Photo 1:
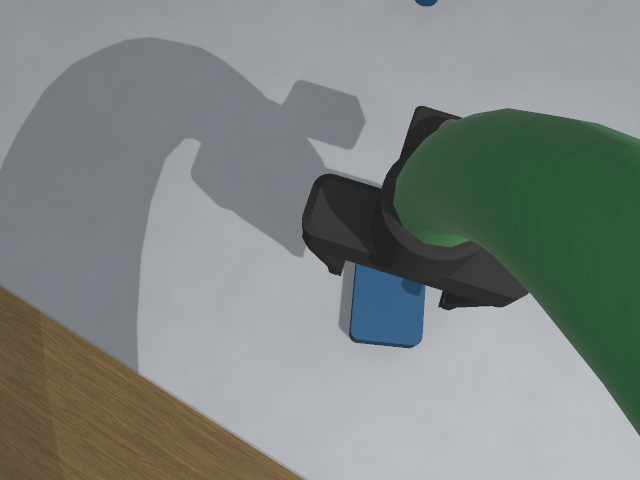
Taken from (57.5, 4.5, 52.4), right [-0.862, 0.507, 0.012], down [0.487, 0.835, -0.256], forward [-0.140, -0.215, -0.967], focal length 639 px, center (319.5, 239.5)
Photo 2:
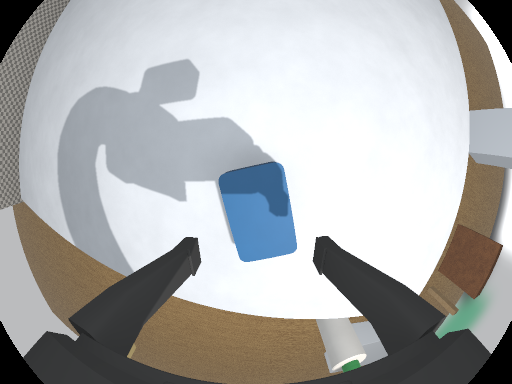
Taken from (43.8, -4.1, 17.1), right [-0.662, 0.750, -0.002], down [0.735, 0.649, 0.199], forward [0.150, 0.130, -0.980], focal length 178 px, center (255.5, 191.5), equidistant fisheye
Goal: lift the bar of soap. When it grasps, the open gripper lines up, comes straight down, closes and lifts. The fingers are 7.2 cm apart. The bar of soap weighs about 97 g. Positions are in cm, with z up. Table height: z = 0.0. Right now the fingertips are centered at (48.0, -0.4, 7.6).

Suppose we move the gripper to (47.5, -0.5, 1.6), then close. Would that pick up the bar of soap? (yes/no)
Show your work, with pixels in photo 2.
Open fingertips: (220, 213) and (298, 213)
Their height above the table: 1.6 cm
Way in: clear.
The fingers overlap it by 0.9 cm from their tips.
Width at the pads: 6.0 cm
Once gripped, the pads press on it about 10° from head-on.
Weight: about 97 g
Center of mass: (259, 212), 0.0 cm horizontally from the middle of where it's gripped
The pads can hold that.
Answer: yes

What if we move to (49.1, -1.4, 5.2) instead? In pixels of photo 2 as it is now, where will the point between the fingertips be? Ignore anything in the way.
(235, 236)

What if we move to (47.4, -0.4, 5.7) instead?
(262, 232)

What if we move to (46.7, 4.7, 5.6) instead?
(315, 262)

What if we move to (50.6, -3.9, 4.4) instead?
(201, 224)

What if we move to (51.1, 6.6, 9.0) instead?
(298, 332)

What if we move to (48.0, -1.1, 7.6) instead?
(247, 244)

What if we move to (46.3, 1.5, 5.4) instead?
(290, 235)

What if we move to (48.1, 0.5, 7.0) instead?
(266, 255)
